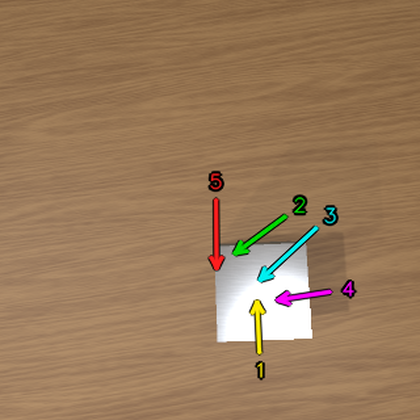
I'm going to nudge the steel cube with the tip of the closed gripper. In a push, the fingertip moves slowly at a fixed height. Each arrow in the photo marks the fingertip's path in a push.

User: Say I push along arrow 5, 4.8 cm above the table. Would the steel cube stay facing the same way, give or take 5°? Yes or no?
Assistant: No
